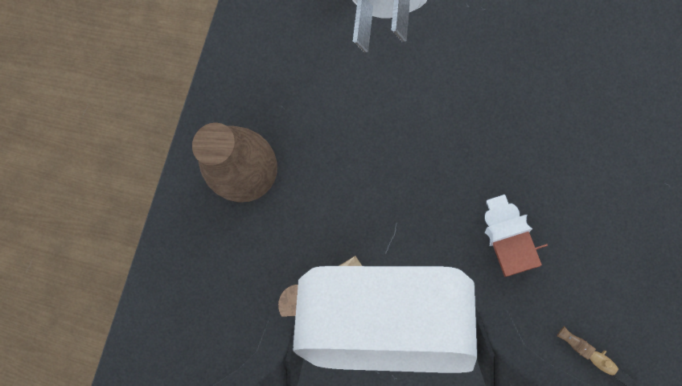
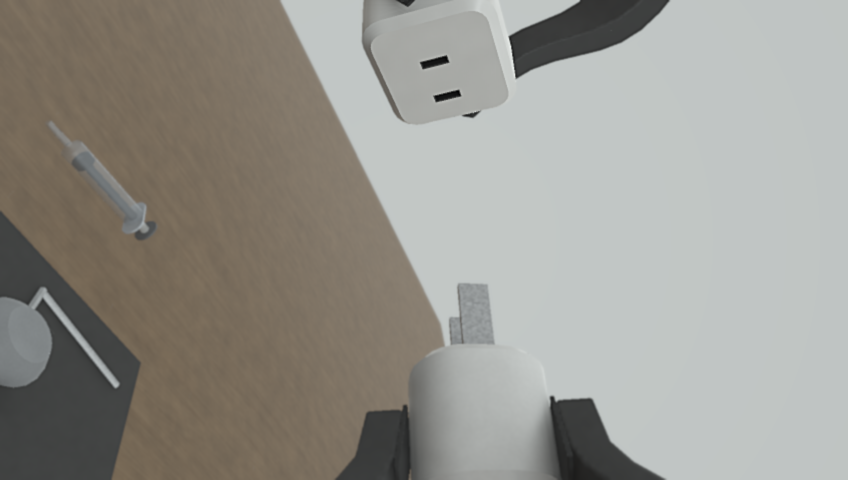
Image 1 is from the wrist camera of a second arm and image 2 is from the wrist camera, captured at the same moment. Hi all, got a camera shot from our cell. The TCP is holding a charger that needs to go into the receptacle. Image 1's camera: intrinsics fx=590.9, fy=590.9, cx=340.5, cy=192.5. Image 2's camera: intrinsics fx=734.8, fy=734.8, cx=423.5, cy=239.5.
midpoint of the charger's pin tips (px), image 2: (467, 301)
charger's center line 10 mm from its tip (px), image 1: (382, 13)
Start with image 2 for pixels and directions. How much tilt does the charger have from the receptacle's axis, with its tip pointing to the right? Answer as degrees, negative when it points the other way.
-1
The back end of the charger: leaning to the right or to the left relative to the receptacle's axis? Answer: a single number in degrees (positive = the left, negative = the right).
-1
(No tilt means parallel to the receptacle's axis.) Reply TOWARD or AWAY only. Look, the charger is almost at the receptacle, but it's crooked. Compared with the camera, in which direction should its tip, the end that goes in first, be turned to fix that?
TOWARD
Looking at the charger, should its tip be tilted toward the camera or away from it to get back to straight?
toward
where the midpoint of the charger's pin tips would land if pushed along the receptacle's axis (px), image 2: (452, 81)
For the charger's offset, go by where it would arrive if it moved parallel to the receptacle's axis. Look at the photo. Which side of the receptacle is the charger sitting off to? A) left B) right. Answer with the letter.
B
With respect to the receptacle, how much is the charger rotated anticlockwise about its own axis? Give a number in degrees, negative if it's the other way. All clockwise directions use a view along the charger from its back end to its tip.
-24
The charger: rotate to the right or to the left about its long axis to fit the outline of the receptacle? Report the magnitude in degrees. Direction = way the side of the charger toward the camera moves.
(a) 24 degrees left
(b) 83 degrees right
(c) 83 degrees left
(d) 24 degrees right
a
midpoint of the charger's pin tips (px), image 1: (379, 42)
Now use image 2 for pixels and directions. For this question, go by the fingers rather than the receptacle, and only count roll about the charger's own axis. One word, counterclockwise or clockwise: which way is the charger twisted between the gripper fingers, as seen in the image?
clockwise
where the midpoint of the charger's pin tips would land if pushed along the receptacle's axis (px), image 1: (372, 282)
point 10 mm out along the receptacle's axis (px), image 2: (442, 105)
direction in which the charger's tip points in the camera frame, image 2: [-0.04, -0.77, 0.64]
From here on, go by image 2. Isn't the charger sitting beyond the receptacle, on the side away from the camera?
Yes
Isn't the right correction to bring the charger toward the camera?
Yes
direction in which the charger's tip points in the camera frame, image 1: [-0.11, 0.93, -0.34]
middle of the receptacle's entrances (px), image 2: (441, 79)
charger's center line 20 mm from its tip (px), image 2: (475, 383)
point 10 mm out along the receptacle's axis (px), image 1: (380, 246)
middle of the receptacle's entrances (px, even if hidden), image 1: (379, 285)
